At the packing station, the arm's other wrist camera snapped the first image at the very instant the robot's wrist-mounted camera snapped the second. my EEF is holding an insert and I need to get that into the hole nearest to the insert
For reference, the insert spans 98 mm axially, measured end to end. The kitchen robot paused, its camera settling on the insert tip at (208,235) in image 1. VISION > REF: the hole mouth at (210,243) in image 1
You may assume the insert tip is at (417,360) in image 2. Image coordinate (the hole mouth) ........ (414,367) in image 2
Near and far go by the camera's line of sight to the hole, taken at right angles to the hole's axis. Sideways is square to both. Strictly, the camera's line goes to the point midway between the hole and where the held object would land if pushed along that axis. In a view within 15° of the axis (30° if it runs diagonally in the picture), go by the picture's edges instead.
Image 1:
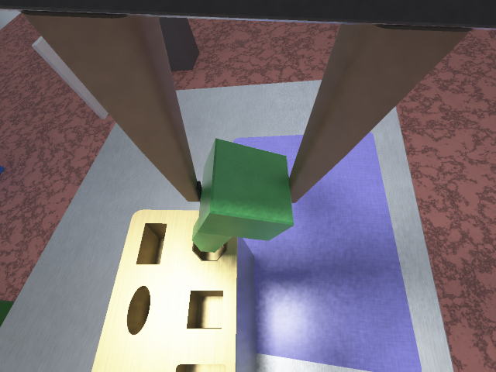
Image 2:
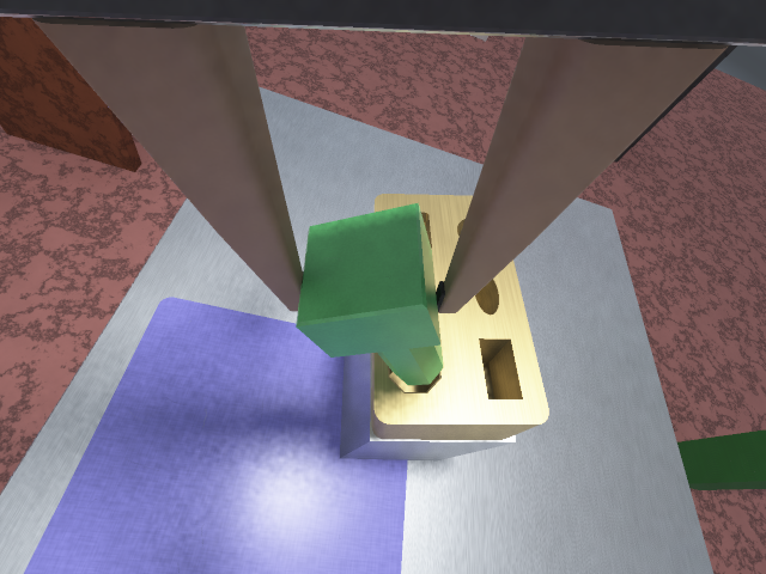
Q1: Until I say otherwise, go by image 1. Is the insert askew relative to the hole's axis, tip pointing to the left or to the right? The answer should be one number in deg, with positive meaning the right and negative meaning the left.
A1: -17
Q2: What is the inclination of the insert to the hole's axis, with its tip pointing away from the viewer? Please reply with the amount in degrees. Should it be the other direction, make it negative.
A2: +8
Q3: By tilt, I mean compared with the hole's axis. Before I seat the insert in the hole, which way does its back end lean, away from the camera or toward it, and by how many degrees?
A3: Toward the camera, by 8 degrees.
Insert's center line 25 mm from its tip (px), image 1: (216,226)
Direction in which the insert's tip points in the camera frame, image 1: [-0.36, 0.45, 0.82]
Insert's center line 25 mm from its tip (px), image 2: (408,343)
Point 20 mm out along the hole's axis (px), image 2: (418,355)
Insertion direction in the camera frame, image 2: [-0.04, 0.50, 0.86]
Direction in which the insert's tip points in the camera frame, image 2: [0.29, 0.50, 0.82]
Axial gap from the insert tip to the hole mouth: 16 mm
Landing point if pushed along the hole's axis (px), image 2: (414,369)
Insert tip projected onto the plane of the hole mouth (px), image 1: (210,241)
